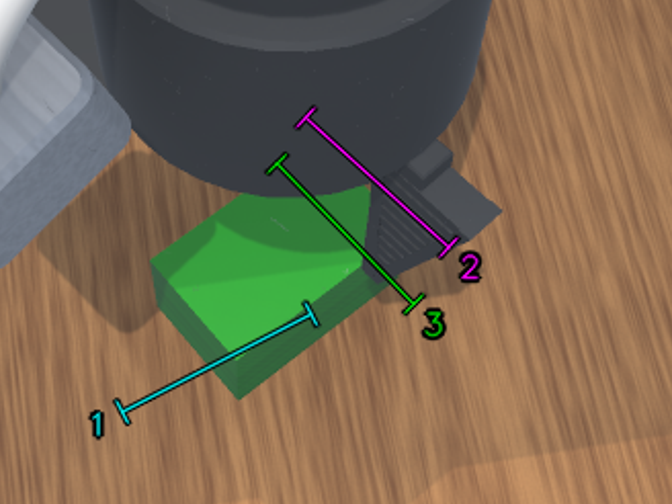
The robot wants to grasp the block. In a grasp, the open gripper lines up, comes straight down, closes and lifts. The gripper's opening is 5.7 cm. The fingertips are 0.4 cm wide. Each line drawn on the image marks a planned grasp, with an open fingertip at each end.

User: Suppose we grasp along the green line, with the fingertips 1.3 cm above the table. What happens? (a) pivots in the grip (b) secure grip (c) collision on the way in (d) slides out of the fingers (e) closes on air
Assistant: b
